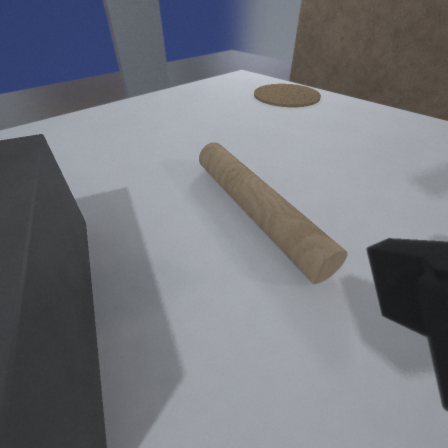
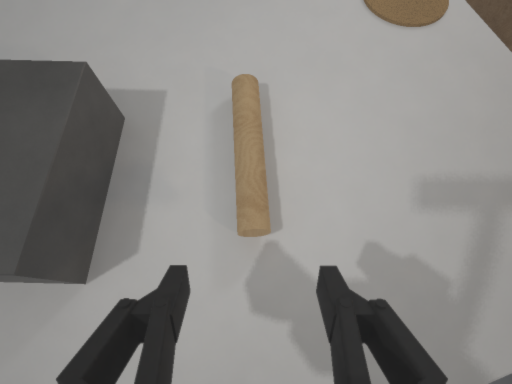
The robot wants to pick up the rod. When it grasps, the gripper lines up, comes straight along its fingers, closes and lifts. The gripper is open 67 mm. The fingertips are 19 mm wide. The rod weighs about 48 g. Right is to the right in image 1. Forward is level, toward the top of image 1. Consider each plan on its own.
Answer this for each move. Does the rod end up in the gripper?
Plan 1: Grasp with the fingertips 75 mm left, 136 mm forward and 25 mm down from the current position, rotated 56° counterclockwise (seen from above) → No.
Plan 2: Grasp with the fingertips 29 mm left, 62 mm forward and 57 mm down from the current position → Yes.
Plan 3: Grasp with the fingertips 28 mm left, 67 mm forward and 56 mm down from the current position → Yes.
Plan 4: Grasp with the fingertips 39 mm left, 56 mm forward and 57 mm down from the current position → Yes.
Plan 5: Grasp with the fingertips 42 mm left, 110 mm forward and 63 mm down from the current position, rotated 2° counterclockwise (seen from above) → Yes.
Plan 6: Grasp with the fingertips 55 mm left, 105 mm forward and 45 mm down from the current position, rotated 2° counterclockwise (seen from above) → No.
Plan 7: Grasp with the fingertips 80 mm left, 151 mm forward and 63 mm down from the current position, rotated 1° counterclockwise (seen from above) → Yes.
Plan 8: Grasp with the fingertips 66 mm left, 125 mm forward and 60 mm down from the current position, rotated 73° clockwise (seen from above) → No.
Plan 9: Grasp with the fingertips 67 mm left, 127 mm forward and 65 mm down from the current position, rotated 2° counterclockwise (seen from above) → Yes.
